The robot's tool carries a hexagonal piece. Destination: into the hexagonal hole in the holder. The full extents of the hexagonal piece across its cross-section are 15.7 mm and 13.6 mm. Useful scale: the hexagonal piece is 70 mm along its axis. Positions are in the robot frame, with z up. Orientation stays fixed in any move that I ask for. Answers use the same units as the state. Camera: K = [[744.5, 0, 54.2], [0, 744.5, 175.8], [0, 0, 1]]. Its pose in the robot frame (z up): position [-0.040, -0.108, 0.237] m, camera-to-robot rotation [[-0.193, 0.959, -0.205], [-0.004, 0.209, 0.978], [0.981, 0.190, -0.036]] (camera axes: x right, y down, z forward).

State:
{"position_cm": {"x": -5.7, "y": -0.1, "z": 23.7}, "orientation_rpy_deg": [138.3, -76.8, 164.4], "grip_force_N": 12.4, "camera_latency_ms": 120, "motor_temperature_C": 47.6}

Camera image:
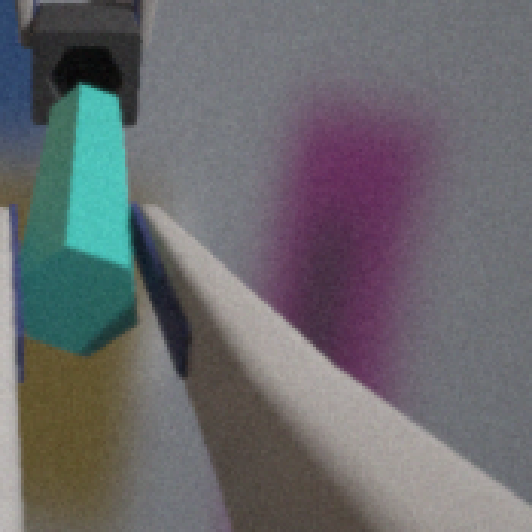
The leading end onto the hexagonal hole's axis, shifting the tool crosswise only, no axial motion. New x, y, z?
{"x": -5.7, "y": -0.1, "z": 23.7}
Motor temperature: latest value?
47.6 C
